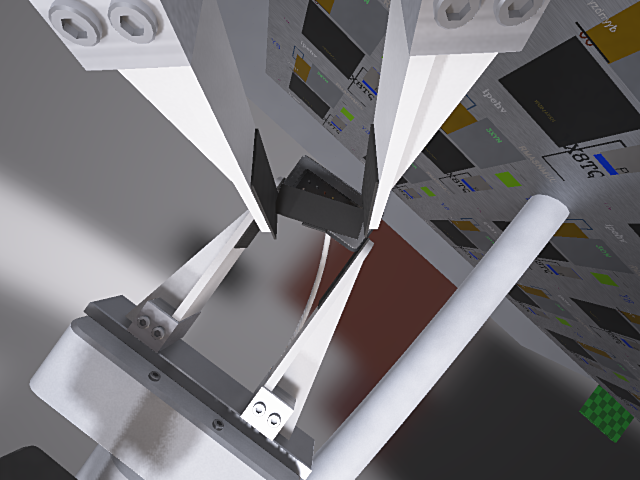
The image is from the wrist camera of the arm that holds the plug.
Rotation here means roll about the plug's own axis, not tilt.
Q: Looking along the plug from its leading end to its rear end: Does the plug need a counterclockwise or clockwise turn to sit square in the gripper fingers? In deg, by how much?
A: 19 degrees clockwise

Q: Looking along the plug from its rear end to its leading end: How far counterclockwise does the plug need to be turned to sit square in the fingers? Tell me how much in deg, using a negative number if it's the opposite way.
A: 19

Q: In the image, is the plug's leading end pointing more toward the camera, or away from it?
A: away

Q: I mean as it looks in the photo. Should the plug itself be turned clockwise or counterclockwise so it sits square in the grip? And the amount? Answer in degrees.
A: 19 degrees counterclockwise
